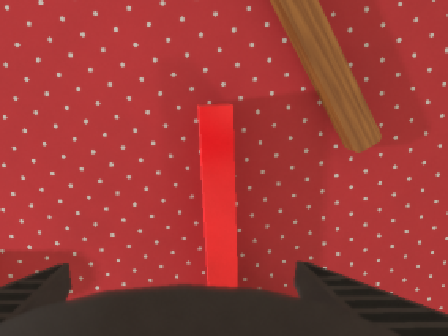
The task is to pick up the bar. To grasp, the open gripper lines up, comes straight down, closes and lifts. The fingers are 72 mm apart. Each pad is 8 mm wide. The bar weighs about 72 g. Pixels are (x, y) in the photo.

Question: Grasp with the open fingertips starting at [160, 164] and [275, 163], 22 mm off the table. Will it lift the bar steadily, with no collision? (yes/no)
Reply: yes
